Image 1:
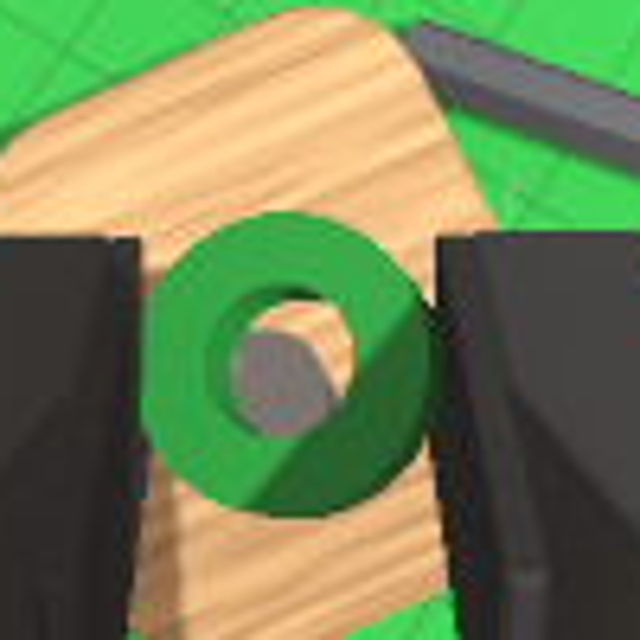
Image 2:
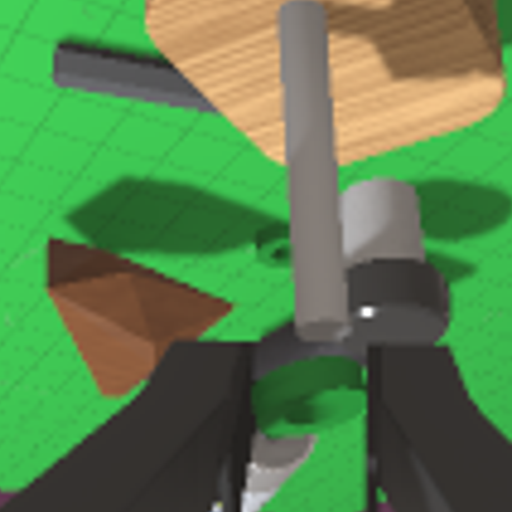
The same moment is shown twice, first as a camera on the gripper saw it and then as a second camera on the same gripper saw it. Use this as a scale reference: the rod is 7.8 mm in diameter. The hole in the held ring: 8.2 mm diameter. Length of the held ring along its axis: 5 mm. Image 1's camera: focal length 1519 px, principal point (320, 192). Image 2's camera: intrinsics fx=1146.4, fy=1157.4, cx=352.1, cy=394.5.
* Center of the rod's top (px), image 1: (264, 391)
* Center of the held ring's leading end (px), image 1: (301, 372)
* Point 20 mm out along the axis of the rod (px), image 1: (218, 339)
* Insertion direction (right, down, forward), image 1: [0.07, 0.25, 0.97]
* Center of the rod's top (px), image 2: (323, 331)
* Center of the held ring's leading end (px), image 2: (306, 380)
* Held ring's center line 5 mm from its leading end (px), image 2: (314, 413)
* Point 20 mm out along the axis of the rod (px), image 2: (332, 464)
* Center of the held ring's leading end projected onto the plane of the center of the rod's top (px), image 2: (303, 333)
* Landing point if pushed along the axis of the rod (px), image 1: (311, 388)

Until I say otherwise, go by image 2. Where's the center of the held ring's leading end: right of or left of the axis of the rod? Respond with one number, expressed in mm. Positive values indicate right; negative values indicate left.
-2.9

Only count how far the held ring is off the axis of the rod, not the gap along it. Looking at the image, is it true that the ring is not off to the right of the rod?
Yes

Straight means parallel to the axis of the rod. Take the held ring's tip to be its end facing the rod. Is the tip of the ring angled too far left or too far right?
Too far left

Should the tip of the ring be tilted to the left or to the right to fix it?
The tip should be tilted to the right.

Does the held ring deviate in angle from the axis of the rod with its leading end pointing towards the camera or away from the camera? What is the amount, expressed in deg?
0 degrees

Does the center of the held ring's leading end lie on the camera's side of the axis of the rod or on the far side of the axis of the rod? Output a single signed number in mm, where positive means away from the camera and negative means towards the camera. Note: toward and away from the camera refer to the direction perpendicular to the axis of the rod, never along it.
0.1
